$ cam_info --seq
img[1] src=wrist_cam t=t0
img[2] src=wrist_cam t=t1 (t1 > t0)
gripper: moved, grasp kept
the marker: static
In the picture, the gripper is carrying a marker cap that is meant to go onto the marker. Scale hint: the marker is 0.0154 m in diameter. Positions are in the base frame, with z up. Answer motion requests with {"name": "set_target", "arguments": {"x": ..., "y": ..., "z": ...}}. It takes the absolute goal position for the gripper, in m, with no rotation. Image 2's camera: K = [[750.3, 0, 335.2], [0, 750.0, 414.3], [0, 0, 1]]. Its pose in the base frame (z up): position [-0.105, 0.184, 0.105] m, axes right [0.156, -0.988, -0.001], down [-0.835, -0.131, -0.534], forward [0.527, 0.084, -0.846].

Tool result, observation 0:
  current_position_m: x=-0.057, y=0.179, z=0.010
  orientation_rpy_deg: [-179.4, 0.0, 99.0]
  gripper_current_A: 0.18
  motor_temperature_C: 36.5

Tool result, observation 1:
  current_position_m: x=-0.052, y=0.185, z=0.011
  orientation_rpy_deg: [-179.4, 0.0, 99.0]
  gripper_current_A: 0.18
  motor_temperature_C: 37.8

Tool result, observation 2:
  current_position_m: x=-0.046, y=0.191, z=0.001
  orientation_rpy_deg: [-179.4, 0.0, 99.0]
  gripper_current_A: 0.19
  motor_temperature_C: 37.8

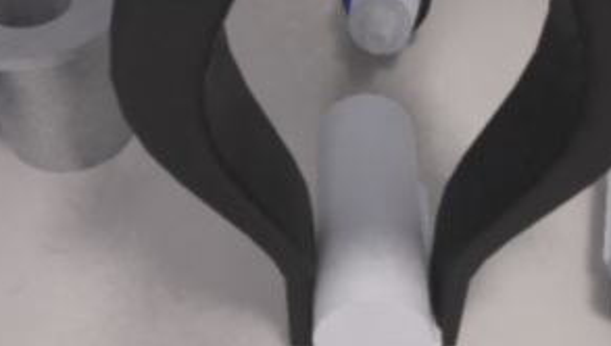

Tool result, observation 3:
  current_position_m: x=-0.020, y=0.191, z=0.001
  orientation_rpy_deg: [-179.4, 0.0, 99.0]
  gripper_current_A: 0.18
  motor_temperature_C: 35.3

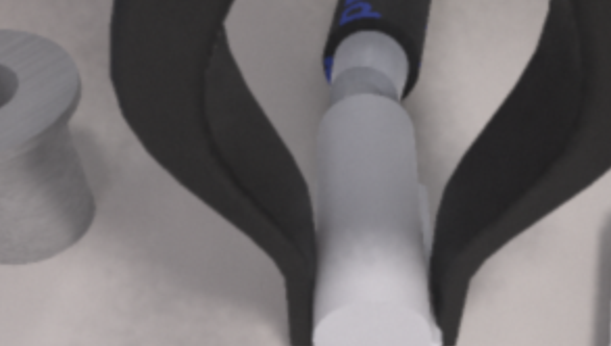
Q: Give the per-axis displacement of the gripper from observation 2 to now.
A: x=0.026, y=0.000, z=0.000
